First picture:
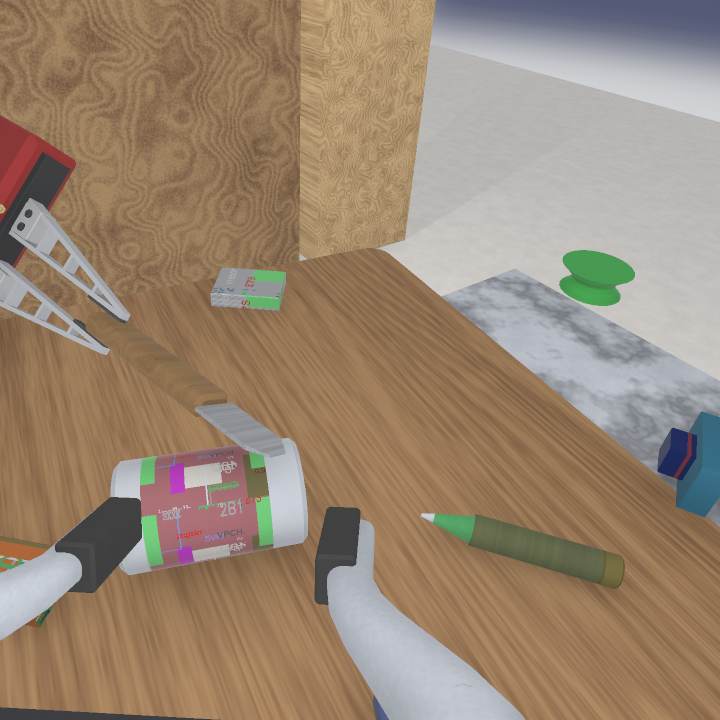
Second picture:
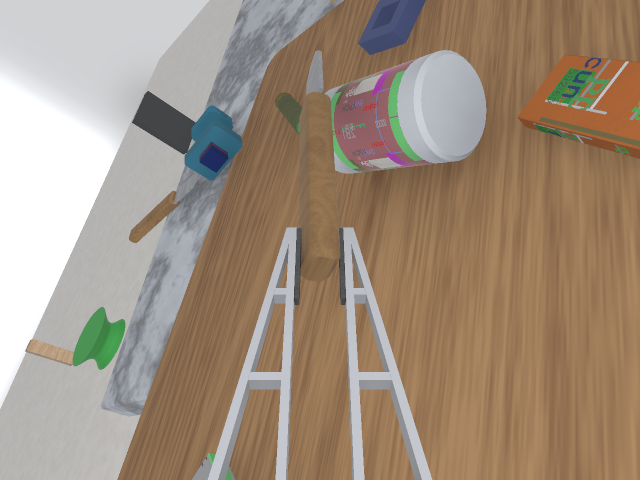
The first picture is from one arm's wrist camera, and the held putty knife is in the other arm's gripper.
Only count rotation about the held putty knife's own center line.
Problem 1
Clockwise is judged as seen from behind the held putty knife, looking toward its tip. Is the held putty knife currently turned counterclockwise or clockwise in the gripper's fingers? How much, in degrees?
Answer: 17 degrees clockwise
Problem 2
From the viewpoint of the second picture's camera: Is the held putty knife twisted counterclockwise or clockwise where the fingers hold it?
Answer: Clockwise
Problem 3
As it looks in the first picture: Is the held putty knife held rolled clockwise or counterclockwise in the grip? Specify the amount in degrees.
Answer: 17 degrees counterclockwise
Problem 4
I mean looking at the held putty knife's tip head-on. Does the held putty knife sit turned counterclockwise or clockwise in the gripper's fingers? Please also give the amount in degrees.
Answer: 17 degrees counterclockwise
